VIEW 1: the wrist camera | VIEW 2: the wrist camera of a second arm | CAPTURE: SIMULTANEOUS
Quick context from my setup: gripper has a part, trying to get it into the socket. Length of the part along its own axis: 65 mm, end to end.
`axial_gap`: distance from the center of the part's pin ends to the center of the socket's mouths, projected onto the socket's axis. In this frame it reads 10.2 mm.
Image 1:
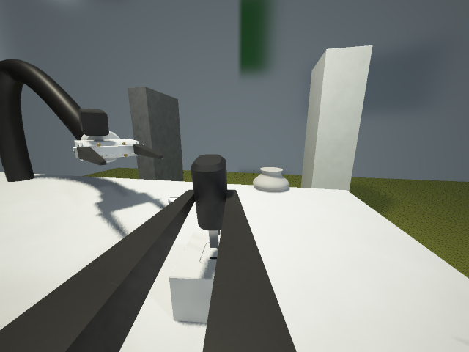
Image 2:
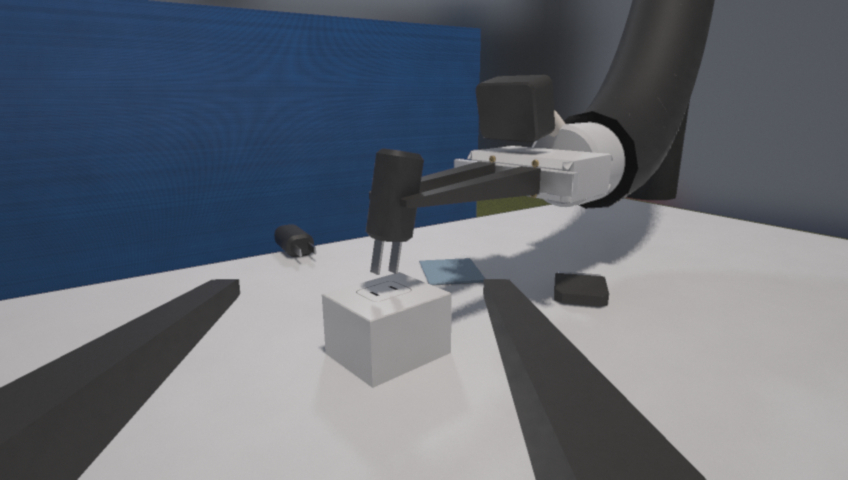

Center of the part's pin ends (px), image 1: (215, 240)
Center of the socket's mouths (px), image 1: (216, 252)
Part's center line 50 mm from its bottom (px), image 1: (210, 181)
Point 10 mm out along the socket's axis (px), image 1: (215, 240)
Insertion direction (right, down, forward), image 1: [0.00, 0.97, 0.24]
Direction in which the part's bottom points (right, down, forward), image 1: [0.02, 0.91, 0.42]
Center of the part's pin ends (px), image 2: (383, 273)
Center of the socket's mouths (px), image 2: (384, 290)
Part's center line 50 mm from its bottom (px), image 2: (397, 179)
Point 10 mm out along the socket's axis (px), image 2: (383, 273)
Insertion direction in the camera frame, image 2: [0.01, 0.96, 0.28]
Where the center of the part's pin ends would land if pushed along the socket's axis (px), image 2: (384, 290)
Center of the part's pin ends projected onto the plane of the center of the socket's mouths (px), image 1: (215, 252)
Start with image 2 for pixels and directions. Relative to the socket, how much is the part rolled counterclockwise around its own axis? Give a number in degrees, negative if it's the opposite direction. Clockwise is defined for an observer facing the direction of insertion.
4
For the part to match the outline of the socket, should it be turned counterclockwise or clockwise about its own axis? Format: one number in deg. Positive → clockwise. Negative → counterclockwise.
4
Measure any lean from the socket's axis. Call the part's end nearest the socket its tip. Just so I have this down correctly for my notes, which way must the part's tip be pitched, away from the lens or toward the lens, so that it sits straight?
Away
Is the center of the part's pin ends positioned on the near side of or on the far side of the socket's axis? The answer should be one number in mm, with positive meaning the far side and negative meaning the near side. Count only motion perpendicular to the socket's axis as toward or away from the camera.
0
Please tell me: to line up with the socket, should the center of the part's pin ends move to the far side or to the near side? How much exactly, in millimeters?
0 mm
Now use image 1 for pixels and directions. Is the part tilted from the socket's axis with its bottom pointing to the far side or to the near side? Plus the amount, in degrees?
Far side, 11 degrees
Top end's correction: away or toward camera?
away
